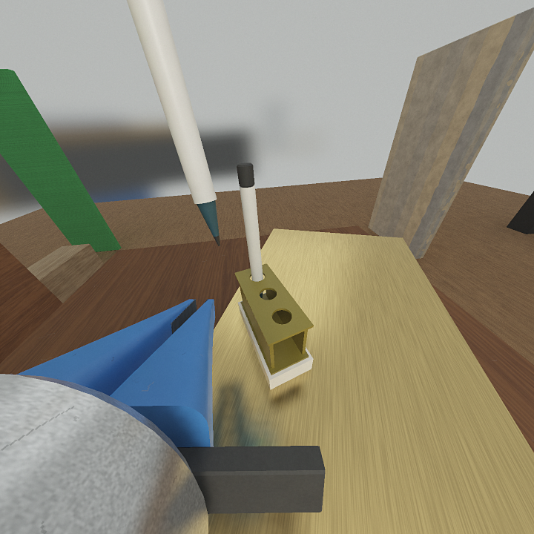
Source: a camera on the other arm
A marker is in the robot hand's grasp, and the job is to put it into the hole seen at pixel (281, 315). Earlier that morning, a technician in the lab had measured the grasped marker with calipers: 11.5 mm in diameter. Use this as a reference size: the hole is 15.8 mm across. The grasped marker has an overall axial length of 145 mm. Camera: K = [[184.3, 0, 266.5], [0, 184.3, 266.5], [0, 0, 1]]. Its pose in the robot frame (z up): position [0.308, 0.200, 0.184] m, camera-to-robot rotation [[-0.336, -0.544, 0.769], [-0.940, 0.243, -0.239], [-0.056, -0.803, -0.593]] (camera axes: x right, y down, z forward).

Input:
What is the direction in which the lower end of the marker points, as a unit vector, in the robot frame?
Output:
[-0.13, -0.05, -0.99]

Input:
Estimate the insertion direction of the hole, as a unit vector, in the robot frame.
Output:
[0.00, 0.00, -1.00]

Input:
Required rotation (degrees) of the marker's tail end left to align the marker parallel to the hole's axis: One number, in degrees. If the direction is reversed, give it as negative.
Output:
-4

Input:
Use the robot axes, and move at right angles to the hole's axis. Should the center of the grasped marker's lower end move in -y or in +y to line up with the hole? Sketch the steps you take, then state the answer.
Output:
Move right ≈ 35.7 mm, along [-0.21, -0.98, 0.00]
Move away from the camera ≈ -4.1 mm, along [0.98, -0.21, 0.00]
y: 35.7 × -0.98 + -4.1 × -0.21 = -34.1 mm
=> -y

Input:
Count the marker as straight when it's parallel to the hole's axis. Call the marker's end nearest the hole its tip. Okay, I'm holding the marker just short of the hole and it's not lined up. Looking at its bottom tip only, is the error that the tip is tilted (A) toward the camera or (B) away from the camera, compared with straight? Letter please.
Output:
A

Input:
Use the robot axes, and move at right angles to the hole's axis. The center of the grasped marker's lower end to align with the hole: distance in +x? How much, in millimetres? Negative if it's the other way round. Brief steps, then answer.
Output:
Move right ≈ 35.7 mm, along [-0.21, -0.98, 0.00]
Move away from the camera ≈ -4.1 mm, along [0.98, -0.21, 0.00]
x: 35.7 × -0.21 + -4.1 × 0.98 = -11.5 mm
=> -11.5
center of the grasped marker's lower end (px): [219, 245]
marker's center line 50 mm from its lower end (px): [188, 143]
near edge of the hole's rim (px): [284, 324]
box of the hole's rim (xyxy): [271, 308, 291, 324]
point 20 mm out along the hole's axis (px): [281, 298]
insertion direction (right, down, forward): [0.06, 0.80, 0.59]
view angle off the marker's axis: 69°
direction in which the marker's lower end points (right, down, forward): [0.14, 0.85, 0.50]
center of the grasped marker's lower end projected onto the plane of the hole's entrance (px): [236, 318]
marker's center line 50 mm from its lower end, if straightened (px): [194, 142]
